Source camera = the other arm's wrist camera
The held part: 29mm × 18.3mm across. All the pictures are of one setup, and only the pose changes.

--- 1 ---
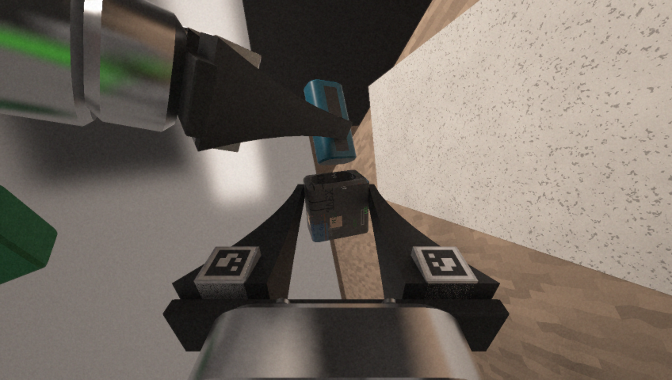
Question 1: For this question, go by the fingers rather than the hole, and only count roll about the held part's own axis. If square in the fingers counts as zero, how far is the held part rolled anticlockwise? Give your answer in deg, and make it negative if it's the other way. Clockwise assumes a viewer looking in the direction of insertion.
-6
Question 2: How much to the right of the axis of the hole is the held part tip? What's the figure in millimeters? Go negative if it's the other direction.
4
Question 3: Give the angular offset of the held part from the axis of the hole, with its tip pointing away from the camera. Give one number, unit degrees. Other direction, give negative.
-28
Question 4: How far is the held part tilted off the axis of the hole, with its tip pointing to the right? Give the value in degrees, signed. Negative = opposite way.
9
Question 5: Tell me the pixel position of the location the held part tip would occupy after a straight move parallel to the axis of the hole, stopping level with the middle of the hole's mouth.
(338, 172)
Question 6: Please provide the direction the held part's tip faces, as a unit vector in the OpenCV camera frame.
[0.19, 0.98, -0.10]
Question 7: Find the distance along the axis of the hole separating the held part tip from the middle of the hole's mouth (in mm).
8 mm

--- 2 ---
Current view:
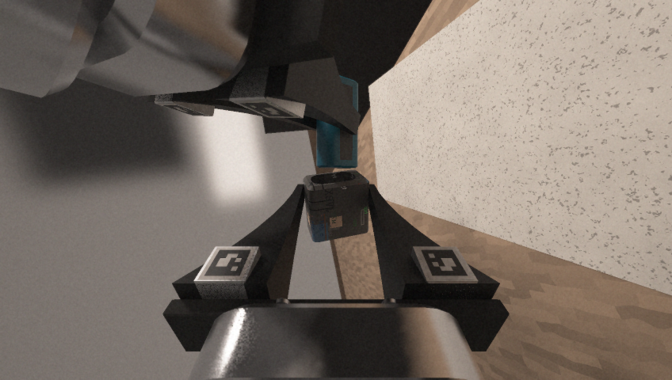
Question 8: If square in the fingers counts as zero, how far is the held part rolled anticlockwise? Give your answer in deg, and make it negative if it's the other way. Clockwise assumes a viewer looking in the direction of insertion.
-19
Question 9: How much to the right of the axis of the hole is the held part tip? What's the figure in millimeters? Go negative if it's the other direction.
3
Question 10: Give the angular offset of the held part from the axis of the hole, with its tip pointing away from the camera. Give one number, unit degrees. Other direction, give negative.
-19
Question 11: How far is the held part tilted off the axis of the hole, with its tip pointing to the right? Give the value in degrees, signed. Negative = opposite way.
-2
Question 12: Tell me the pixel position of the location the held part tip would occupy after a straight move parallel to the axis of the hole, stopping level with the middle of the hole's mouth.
(337, 176)
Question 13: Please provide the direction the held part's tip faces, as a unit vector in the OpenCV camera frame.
[0.00, 1.00, 0.06]
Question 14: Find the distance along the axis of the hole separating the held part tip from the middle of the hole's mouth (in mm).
6 mm

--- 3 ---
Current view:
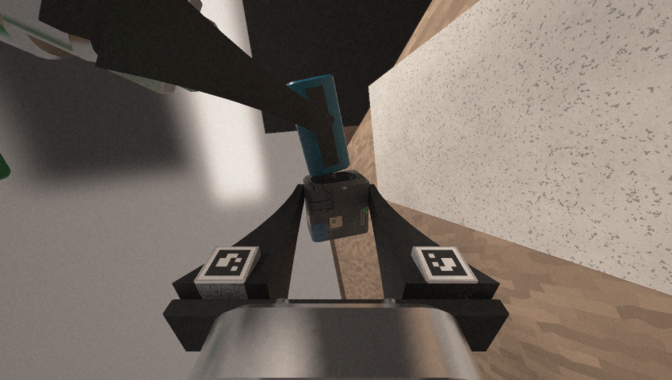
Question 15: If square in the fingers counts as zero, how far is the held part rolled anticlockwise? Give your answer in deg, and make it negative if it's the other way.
1
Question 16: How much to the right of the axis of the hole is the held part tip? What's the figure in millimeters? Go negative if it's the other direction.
-2
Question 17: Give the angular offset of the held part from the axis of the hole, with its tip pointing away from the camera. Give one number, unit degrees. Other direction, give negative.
0
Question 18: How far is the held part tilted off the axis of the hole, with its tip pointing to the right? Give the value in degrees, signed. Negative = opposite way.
10
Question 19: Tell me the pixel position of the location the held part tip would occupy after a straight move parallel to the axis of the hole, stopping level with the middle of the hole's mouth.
(330, 176)
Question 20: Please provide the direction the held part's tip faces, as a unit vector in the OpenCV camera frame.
[0.21, 0.90, 0.38]
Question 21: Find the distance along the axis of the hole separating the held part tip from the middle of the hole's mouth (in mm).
5 mm

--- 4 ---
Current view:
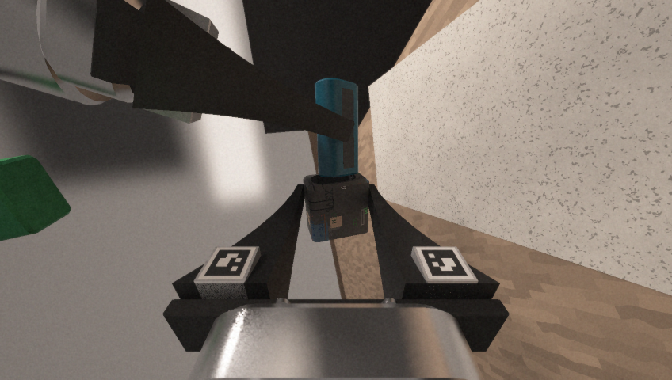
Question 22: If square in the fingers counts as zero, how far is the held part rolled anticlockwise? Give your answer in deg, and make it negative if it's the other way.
30
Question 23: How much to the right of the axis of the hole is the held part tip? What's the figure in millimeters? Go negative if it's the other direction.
4
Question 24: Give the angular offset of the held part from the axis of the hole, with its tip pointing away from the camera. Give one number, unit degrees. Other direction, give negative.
-12
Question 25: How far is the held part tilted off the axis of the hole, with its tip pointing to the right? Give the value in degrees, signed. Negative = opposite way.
-1
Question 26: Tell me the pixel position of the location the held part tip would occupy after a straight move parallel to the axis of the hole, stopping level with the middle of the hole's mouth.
(339, 178)
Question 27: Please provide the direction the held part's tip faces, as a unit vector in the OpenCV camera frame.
[0.02, 0.98, 0.18]
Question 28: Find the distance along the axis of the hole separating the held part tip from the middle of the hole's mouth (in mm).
3 mm
